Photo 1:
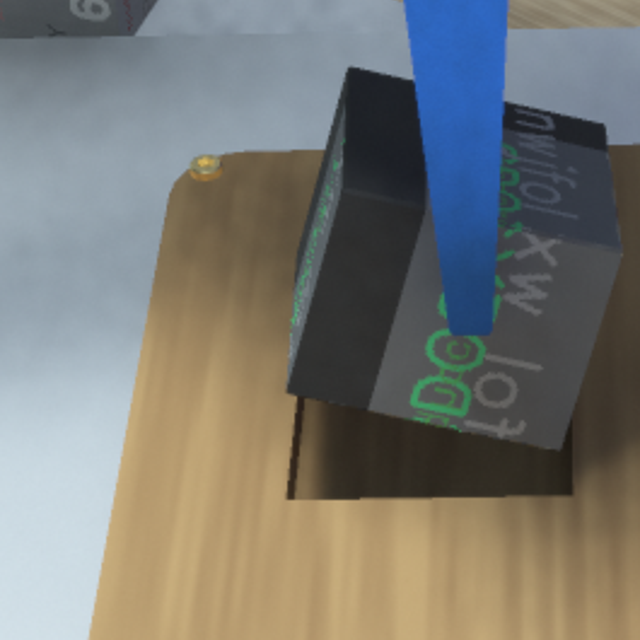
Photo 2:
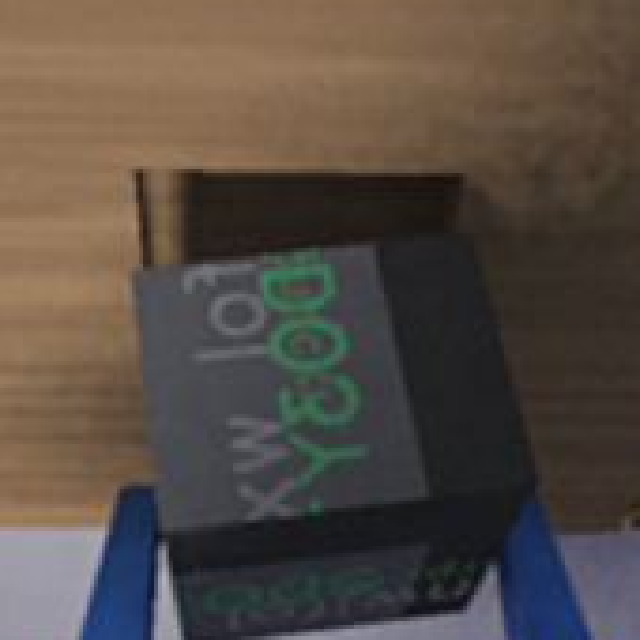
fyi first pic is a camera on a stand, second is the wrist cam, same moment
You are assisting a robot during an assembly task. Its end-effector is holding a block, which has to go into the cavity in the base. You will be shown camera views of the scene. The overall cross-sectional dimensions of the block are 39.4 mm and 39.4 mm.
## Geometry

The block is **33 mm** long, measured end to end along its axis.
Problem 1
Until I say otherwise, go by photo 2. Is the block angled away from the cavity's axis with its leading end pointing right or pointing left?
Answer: Left
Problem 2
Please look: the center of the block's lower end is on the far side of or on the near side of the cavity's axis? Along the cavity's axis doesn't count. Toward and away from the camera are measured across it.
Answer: Near side
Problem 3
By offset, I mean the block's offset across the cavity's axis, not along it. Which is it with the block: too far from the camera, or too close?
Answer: Too close to the camera, 1.2 mm.
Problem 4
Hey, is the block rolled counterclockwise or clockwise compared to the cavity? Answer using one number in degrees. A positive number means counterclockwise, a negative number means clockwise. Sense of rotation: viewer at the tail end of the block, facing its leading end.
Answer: +1
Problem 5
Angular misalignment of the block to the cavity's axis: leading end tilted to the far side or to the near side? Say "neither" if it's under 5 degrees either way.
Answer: Near side
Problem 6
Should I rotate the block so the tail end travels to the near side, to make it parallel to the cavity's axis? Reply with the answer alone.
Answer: Yes
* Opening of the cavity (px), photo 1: (433, 404)
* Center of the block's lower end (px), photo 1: (422, 352)
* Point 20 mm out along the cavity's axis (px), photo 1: (428, 296)
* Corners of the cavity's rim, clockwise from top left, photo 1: (305, 320), (570, 315), (573, 495), (285, 500)
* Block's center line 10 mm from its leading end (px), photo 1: (439, 293)
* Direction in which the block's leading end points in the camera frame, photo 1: [-0.26, 0.90, 0.36]
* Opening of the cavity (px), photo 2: (293, 306)
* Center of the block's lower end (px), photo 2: (295, 346)
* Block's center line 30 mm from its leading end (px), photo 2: (334, 556)
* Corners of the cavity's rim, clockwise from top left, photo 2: (133, 169), (465, 173), (422, 416), (155, 413)
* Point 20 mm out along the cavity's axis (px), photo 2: (296, 407)
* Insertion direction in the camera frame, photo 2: [0.00, -0.78, 0.62]
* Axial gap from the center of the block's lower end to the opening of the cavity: 9.8 mm
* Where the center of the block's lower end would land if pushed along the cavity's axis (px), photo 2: (294, 299)
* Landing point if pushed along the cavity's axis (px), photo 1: (425, 404)
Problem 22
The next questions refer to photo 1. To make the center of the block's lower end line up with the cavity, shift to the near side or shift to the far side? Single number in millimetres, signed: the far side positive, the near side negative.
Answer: -0.1
